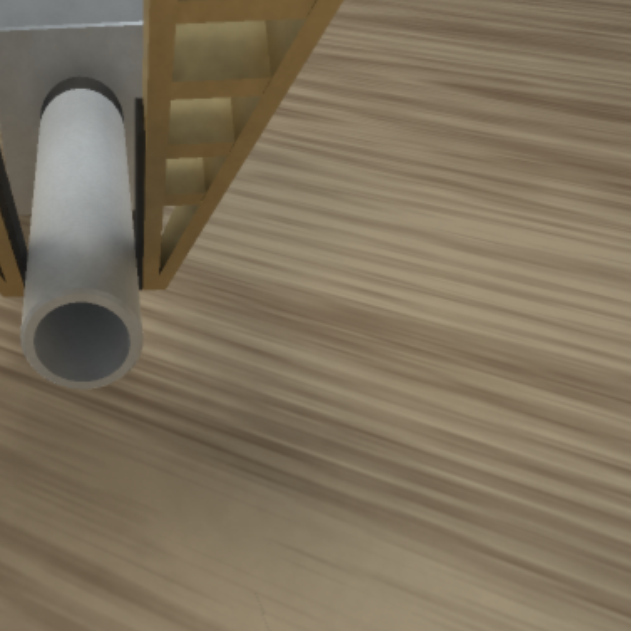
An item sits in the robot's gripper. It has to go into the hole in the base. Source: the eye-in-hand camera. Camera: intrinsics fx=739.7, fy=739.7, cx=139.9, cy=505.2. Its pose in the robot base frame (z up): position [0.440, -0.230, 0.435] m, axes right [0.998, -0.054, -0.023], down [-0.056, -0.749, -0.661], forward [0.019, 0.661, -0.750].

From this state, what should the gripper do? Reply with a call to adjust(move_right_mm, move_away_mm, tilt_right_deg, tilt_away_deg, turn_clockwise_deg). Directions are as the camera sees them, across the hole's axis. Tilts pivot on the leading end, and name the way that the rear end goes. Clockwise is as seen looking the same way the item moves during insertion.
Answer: adjust(0.0, 0.0, 0, 0, 0)
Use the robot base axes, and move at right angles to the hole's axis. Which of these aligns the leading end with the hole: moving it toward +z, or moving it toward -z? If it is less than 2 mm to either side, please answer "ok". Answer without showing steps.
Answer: ok
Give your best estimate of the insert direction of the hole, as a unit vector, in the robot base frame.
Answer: [0.00, 1.00, 0.00]
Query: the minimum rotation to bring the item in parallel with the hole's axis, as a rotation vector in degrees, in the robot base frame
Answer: [0, 0, 0]
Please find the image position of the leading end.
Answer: (82, 134)
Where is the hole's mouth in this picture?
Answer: (82, 122)
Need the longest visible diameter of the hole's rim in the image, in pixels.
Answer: 88
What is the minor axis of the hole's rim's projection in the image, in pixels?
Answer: 83
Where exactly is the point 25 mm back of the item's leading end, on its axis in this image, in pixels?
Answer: (82, 193)
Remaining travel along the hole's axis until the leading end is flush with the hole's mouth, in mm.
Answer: 6 mm
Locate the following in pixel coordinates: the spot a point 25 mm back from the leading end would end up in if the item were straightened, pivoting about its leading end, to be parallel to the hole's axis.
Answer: (82, 193)
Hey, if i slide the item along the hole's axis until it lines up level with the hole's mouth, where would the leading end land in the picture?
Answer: (82, 122)
